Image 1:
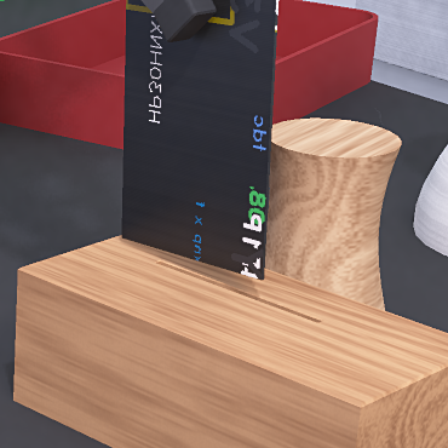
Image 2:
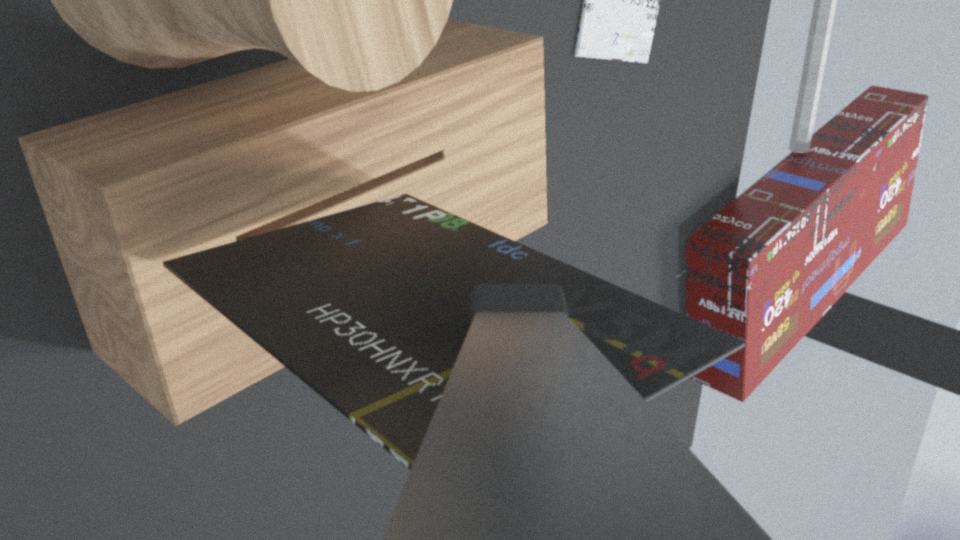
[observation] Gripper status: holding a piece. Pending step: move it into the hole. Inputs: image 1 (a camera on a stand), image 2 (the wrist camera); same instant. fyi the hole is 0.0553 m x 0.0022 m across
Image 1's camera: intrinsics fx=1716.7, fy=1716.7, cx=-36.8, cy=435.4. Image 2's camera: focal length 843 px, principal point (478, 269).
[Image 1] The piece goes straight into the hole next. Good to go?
Not yet. Swing the piece's back end 3 degrees to the right and 4 degrees nearer to the camera, pivoting on its leading end. Twist it 5 degrees anticlockwise, as seen from its back end. Shift the piece 12.9 mm to the right and 10.7 mm nearer to the camera. Then push it straight in.
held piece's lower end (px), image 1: (189, 258)
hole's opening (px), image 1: (235, 290)
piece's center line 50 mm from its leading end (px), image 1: (196, 72)
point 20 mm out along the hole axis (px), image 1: (242, 218)
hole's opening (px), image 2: (349, 194)
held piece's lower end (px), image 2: (295, 226)
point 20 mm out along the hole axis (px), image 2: (410, 220)
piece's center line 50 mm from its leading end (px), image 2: (449, 314)
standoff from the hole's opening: 4.0 mm
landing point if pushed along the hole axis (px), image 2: (284, 220)
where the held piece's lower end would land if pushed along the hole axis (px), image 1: (188, 272)
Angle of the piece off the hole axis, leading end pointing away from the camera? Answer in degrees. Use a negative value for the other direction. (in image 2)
5
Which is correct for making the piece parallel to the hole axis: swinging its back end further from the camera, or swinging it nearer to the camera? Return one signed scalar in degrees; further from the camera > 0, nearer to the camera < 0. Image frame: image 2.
5
